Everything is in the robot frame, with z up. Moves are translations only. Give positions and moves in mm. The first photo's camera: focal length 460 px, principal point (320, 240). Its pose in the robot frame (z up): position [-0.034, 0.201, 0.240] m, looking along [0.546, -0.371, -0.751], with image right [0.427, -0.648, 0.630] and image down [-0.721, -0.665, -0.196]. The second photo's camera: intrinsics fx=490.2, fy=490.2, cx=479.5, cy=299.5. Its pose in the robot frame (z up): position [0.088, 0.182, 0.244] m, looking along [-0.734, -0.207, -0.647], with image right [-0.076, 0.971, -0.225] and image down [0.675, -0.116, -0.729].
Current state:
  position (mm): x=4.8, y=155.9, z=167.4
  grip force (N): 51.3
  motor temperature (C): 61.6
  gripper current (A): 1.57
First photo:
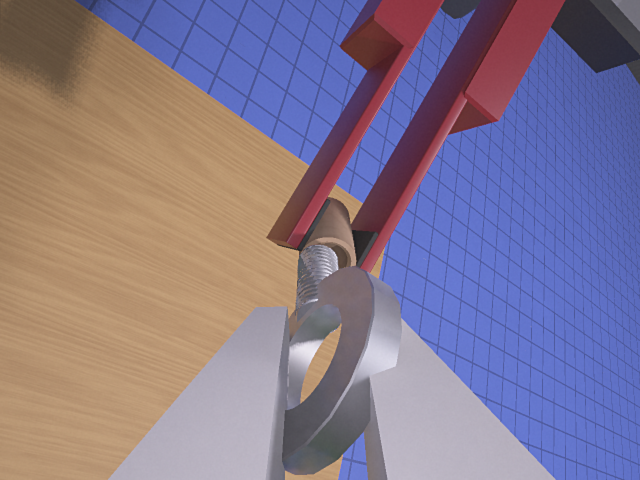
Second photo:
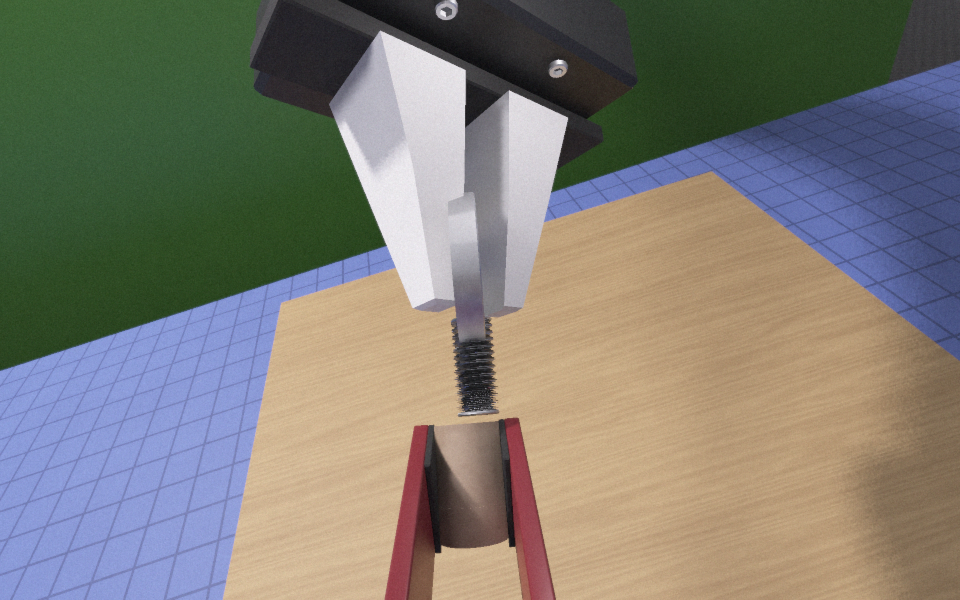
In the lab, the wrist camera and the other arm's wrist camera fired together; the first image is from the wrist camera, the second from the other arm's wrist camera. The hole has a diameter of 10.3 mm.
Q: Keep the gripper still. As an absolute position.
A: x=4.8, y=155.9, z=167.4
